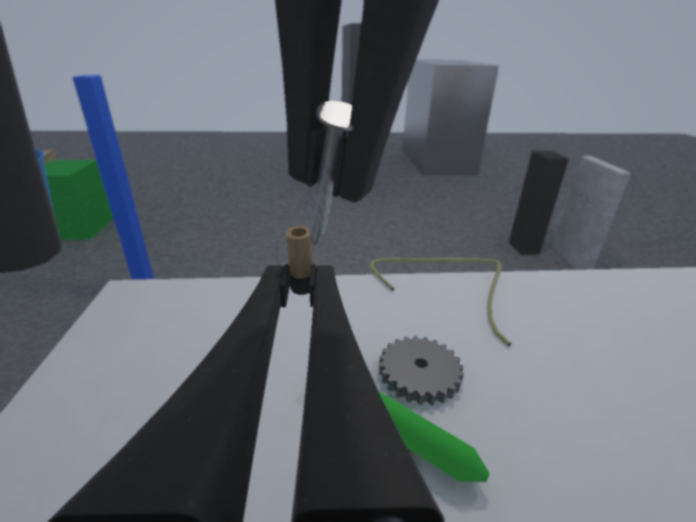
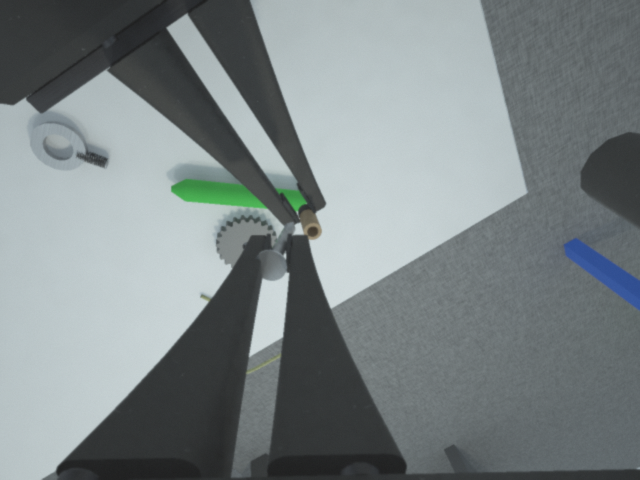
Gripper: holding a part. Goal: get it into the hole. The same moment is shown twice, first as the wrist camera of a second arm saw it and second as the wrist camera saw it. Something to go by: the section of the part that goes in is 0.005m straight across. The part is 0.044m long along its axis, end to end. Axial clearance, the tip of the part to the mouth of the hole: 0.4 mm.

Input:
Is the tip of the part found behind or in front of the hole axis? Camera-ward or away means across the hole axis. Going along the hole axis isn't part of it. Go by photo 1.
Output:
In front
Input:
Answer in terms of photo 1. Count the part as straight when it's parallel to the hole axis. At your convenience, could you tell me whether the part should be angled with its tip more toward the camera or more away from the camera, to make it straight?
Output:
Toward
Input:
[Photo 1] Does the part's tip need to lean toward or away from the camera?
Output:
It needs to lean toward the camera.
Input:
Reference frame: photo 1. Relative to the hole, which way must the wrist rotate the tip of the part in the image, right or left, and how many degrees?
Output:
Right, 9 degrees
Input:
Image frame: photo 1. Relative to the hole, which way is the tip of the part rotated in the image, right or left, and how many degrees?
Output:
Left, 9 degrees
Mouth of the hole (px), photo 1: (298, 232)
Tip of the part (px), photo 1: (313, 246)
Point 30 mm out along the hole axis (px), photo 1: (293, 142)
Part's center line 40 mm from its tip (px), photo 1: (337, 130)
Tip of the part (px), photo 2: (292, 222)
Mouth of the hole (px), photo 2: (312, 231)
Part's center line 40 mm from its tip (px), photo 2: (273, 260)
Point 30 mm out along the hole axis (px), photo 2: (324, 265)
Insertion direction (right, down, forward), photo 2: [-0.15, -0.46, 0.87]
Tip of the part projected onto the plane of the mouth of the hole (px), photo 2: (292, 222)
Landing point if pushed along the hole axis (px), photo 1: (313, 247)
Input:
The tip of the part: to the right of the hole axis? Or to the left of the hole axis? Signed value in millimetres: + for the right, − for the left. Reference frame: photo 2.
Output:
-7.5
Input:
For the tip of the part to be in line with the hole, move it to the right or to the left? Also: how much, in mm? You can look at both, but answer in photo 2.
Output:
Right, 7.5 mm
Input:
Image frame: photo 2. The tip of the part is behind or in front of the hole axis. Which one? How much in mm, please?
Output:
In front, 7.2 mm
